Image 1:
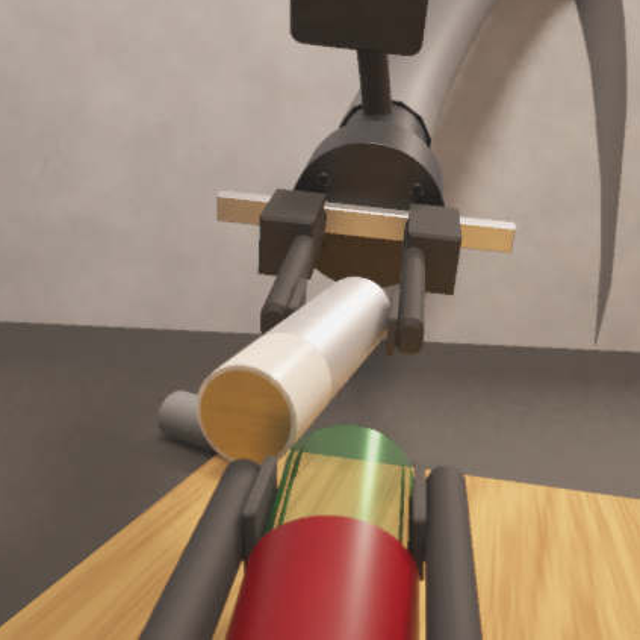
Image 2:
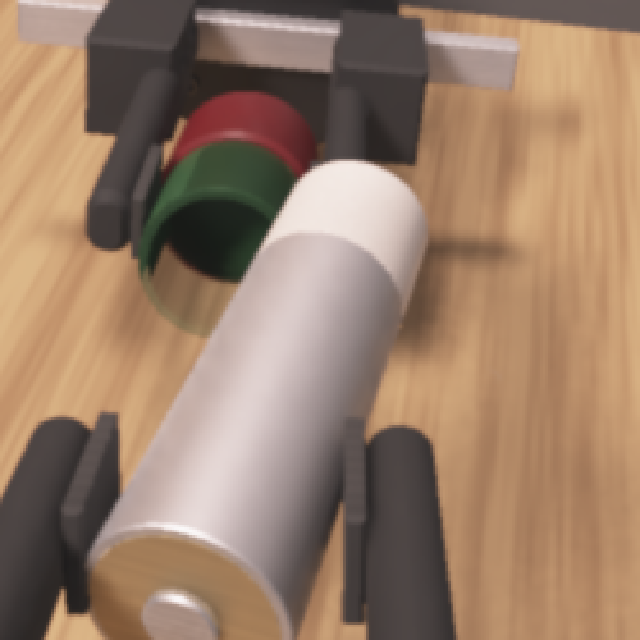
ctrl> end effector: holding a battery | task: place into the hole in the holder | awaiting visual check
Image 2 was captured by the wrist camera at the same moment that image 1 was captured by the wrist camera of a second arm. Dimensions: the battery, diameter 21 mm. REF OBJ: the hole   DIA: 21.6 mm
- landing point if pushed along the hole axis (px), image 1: (240, 429)
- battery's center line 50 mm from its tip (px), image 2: (250, 464)
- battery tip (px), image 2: (357, 223)
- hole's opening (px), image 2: (218, 265)
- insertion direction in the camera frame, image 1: [-0.02, 0.38, -0.92]
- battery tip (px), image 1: (244, 417)

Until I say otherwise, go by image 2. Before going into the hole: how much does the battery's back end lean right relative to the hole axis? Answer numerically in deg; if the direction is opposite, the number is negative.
-12

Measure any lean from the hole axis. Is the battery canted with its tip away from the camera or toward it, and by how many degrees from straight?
Tip toward the camera, 12°

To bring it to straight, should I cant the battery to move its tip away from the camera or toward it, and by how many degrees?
Tip away from the camera, 12°

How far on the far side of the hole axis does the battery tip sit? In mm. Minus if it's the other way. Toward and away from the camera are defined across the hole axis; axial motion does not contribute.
-11.2

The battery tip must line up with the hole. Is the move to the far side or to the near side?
far side
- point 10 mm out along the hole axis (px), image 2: (210, 294)
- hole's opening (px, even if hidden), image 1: (348, 476)
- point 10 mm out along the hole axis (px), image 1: (353, 442)
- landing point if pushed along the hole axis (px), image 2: (357, 214)

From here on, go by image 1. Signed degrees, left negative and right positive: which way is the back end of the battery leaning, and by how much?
+15°

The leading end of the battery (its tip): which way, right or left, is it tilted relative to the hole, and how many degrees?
Left, 15°
